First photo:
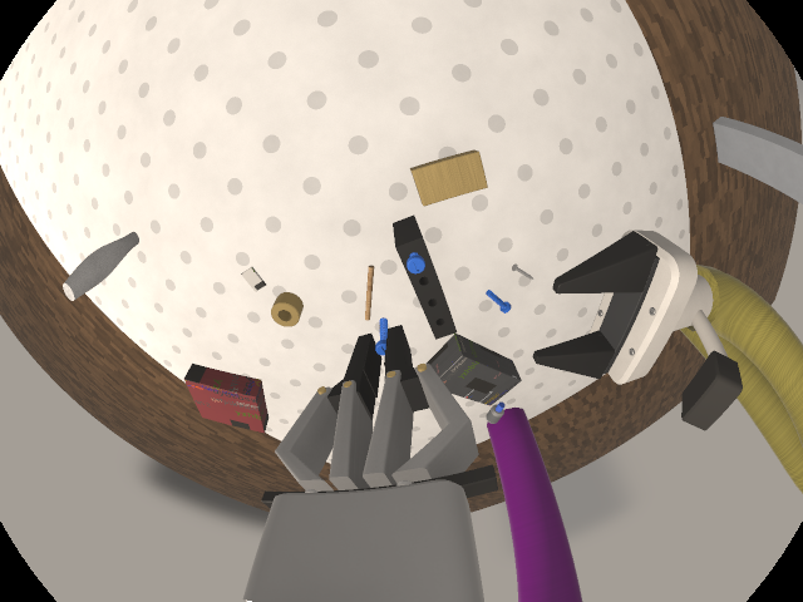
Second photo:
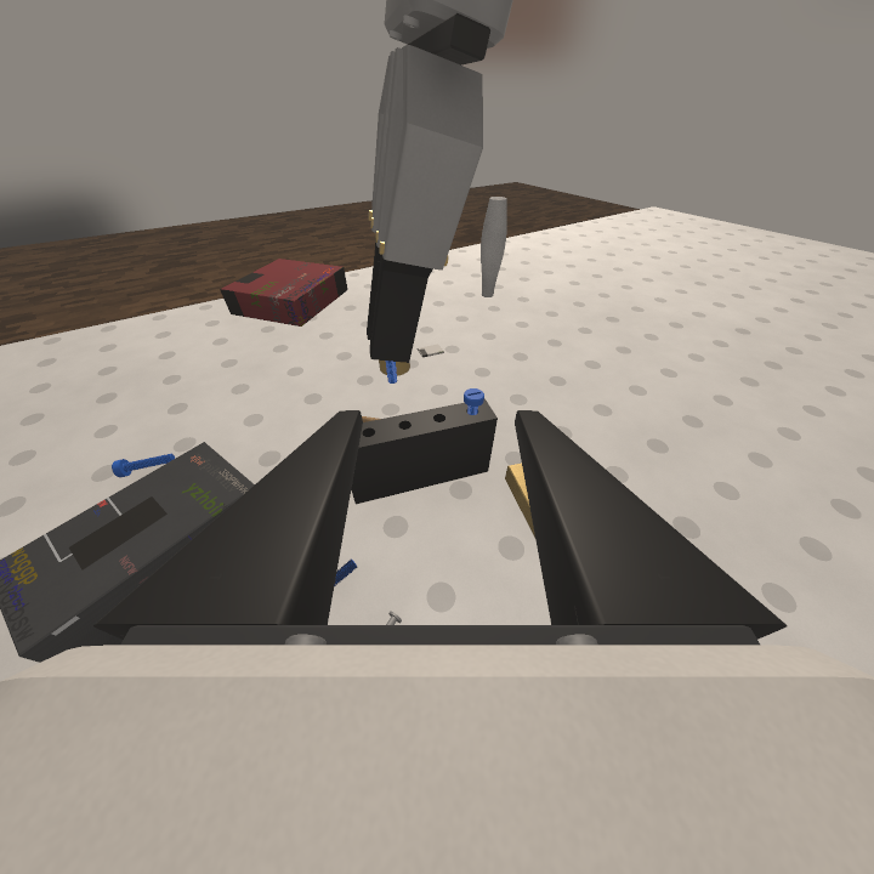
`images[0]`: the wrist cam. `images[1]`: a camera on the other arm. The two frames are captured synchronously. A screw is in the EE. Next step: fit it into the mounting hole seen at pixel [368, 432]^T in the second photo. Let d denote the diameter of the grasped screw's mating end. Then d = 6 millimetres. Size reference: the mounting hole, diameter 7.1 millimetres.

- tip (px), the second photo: (392,381)
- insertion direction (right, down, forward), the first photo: [-0.07, -0.57, 0.82]
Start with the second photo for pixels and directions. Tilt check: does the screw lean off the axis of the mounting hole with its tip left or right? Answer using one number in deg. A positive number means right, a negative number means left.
0
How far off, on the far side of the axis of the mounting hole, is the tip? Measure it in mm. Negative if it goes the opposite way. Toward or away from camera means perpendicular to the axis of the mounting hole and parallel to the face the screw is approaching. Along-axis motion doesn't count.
41
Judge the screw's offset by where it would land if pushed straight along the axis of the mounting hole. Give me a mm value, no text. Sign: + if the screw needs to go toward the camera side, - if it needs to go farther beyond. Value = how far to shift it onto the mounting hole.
41
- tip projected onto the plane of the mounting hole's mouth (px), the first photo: (383,318)
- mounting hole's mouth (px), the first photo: (440,322)
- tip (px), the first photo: (383,320)
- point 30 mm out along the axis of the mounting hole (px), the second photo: (360,387)
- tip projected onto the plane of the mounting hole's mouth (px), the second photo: (393,384)
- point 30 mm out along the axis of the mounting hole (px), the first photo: (447,348)
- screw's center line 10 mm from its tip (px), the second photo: (391,367)
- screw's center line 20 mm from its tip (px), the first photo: (384,338)
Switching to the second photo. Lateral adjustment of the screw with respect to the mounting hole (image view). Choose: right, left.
Left
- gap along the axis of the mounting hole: 3 mm
